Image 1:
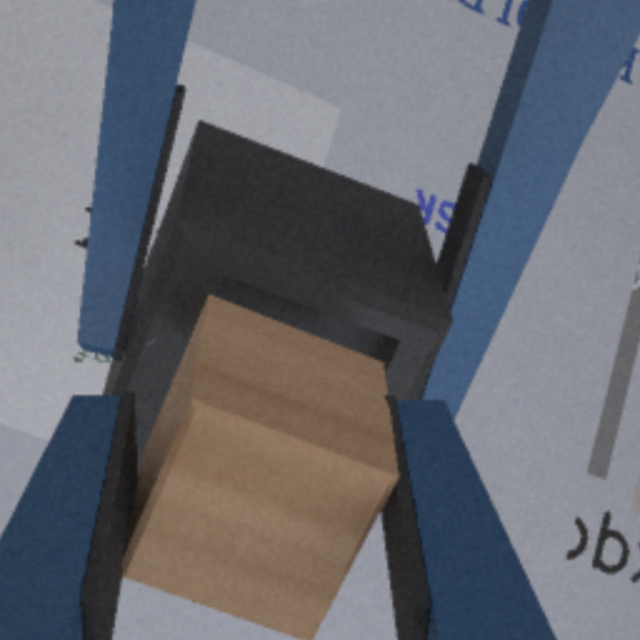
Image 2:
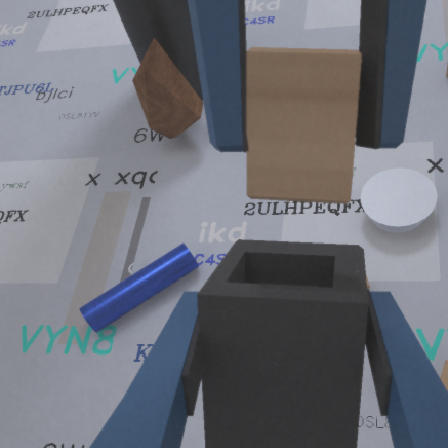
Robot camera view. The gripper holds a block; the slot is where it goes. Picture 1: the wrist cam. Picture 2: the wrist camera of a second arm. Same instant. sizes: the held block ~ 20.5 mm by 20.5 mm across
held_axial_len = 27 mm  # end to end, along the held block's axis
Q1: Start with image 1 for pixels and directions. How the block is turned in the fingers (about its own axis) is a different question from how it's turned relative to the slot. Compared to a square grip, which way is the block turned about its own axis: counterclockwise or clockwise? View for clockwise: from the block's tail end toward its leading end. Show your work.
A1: Across its leading end, its midline runs from (182, 374) to (339, 433)
Square in the fingers, that would run from (177, 402) to (346, 406)
So it's rolled about 21° clockwise
=> Clockwise
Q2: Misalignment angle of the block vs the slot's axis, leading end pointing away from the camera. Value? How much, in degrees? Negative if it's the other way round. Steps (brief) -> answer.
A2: If it were straight, the block would be seen about 26° from end-on
It's seen about 26° from end-on
Its tail end leans 26 - 26 = 0°
=> 0
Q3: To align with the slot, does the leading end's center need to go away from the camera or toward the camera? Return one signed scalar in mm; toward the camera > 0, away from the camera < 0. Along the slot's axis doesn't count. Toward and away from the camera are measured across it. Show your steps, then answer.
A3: Image 1: leading end at (261, 404), slot at (278, 388)
Image 2: leading end at (303, 192), slot at (284, 268)
Let g be the gap along the axis, d the offset away from image 1's camera, and s the offset to the right in image 1
s ≈ -2.0 mm
In image 1 it looks 1.8 mm out along the axis: 0.43 g + 0.9 d + 0.01 s = 1.8
In image 2 it looks 16.1 mm out along the axis: 0.95 g + 0.3 d - 0.08 s = 16.1
Solving: g = 19.0 mm, d = -7.1 mm
=> -7.1
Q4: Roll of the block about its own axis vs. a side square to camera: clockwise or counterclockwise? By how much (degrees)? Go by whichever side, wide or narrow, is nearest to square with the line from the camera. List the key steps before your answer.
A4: Across its leading end, its midline runs from (182, 374) to (339, 433)
Square to the camera, that would run from (177, 399) to (345, 409)
So it's rolled about 19° clockwise
=> 19° clockwise
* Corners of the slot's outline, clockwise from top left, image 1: (224, 275), (400, 340), (328, 492), (160, 434)
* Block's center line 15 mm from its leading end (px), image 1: (257, 468)
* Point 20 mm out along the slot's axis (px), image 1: (278, 464)
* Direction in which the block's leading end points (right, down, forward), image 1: [0.03, -0.47, 0.88]
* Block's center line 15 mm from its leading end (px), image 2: (305, 118)
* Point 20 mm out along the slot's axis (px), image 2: (285, 183)
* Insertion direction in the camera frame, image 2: [-0.02, 0.92, 0.39]
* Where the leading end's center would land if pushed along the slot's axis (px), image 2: (300, 277)
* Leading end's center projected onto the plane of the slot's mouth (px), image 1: (263, 336)
